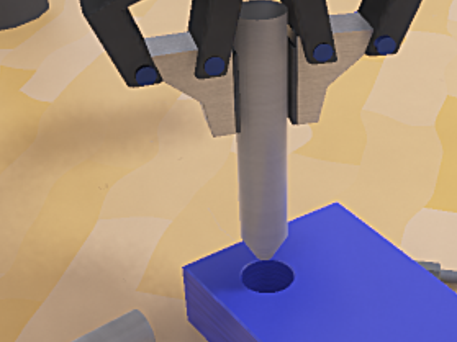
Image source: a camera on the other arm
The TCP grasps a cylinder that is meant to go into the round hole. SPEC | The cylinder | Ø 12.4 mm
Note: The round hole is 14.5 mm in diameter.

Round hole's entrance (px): (267, 275)
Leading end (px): (264, 255)
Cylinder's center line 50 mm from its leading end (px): (260, 89)
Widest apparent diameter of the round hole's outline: 53 px
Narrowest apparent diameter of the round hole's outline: 33 px
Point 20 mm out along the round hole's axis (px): (266, 215)
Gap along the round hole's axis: 7 mm
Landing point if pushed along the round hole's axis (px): (264, 276)
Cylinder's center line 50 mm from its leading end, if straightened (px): (260, 89)
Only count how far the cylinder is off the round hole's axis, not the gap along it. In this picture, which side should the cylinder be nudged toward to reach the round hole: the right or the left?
It should be nudged toward the right.
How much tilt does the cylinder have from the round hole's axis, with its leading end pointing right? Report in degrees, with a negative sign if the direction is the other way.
0
